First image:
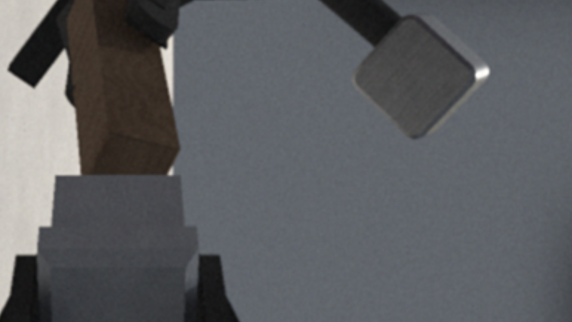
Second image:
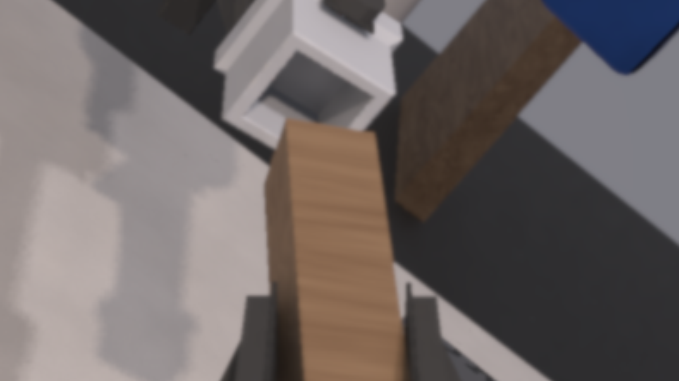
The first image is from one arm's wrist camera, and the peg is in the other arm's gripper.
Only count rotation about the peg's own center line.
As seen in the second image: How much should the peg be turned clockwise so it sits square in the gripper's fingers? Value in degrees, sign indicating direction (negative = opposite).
-16
